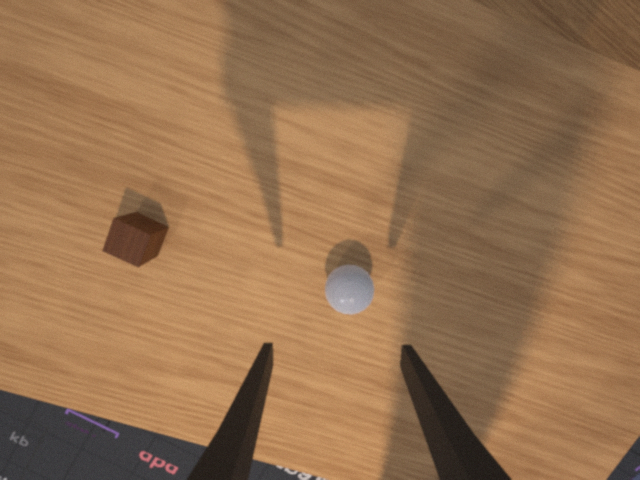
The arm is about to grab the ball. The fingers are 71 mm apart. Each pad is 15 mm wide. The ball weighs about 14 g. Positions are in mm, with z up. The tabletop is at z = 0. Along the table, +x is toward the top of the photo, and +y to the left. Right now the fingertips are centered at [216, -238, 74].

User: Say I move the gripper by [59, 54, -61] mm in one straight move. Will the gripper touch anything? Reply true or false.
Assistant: false

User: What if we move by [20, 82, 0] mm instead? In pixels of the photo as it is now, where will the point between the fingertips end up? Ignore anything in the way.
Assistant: [185, 320]

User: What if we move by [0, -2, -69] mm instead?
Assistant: [334, 299]

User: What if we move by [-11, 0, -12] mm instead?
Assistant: [335, 357]
